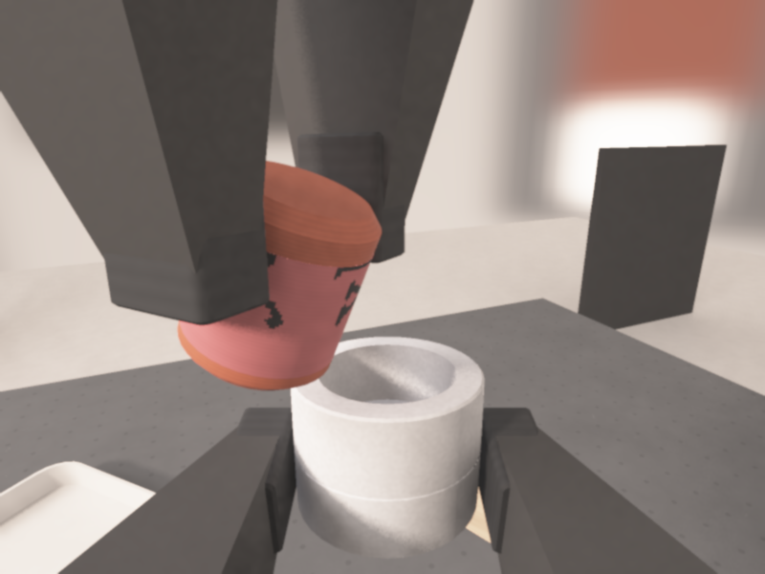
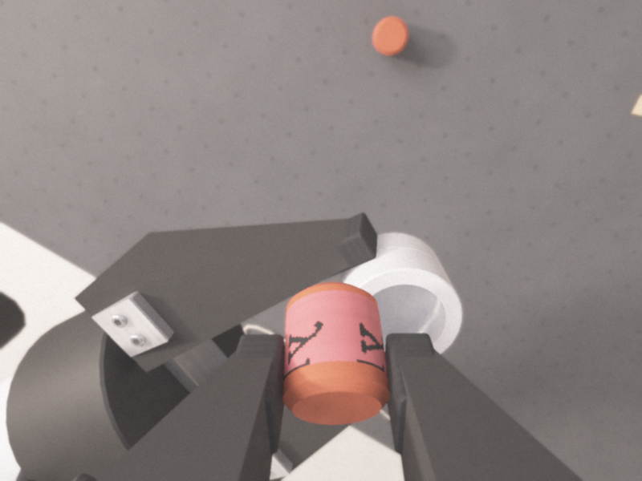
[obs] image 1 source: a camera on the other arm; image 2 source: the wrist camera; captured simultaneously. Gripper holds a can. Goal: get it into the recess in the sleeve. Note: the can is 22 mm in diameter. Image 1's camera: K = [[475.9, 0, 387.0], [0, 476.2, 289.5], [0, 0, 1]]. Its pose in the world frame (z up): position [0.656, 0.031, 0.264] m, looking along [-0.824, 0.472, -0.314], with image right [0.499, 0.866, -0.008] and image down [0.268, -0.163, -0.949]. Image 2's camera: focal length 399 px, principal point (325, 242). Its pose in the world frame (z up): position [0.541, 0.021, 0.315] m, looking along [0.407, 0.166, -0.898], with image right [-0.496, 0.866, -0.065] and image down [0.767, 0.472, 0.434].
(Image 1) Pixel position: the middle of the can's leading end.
(255, 349)

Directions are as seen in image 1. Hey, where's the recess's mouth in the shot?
(387, 370)

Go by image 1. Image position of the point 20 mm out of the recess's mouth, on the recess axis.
(387, 256)

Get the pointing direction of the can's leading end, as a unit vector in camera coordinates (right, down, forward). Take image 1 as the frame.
[-0.35, 0.85, 0.40]

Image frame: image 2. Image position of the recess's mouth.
(401, 321)

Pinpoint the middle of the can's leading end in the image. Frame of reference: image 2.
(332, 304)

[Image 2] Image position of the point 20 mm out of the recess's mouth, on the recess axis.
(415, 373)

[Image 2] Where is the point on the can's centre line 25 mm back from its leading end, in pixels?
(336, 407)

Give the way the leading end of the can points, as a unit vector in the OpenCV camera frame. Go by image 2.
[-0.03, -0.74, 0.68]

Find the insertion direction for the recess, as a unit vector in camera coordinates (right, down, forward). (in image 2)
[0.01, -0.42, 0.91]

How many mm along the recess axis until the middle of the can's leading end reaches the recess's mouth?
8 mm

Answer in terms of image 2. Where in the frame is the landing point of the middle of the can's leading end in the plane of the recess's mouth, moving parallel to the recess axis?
(332, 286)

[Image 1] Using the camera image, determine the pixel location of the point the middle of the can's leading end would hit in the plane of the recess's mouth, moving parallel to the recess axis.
(259, 401)

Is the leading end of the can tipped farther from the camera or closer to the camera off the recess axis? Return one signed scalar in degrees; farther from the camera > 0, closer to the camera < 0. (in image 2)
-23

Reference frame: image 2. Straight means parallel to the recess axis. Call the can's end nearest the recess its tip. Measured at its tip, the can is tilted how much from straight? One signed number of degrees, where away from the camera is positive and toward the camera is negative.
-23°

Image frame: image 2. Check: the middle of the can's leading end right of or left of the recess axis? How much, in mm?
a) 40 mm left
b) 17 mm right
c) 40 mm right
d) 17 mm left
d

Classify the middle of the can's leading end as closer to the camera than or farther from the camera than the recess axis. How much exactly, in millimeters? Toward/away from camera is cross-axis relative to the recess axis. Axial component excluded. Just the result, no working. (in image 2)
closer, 14 mm

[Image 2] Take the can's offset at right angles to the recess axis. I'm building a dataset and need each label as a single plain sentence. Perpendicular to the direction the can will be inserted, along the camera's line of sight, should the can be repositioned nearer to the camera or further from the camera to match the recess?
It should be repositioned further from the camera.

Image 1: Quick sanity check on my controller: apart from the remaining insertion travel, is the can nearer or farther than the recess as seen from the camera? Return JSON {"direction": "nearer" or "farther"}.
{"direction": "nearer"}

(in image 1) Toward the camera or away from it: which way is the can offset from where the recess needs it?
Toward

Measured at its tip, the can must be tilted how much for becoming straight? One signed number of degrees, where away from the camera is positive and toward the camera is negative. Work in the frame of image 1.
-13°
